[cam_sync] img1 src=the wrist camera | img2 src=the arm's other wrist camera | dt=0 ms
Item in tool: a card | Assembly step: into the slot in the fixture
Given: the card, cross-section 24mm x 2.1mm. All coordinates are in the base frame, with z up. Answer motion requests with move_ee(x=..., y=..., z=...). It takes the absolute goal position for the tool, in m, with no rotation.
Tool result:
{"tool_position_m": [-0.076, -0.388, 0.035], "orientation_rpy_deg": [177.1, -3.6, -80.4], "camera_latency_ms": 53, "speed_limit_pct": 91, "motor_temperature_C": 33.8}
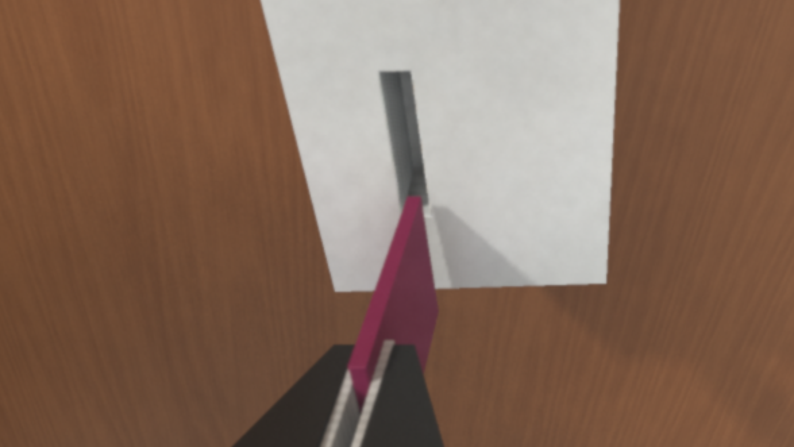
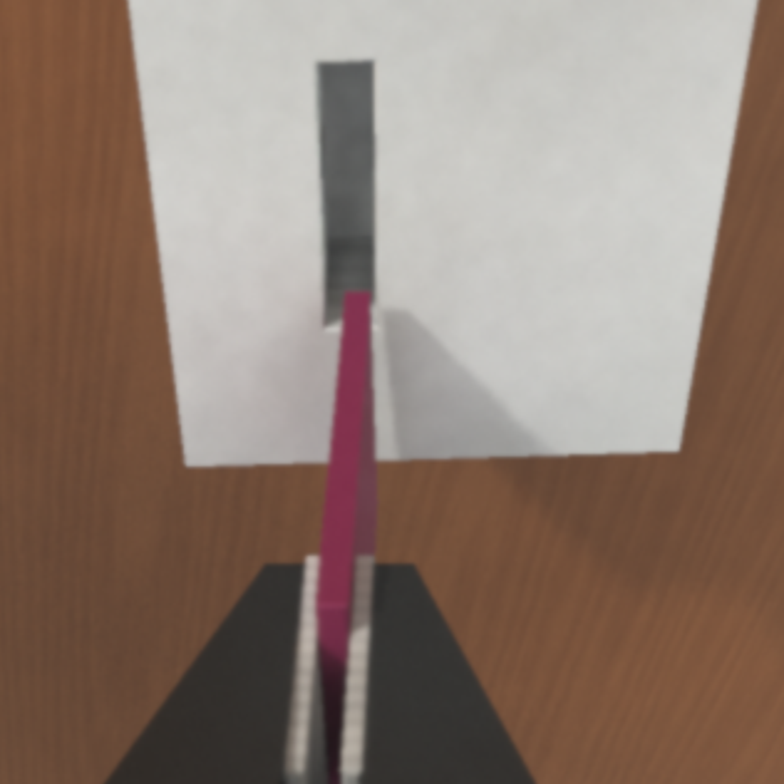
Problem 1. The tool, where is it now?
[-0.076, -0.388, 0.035]
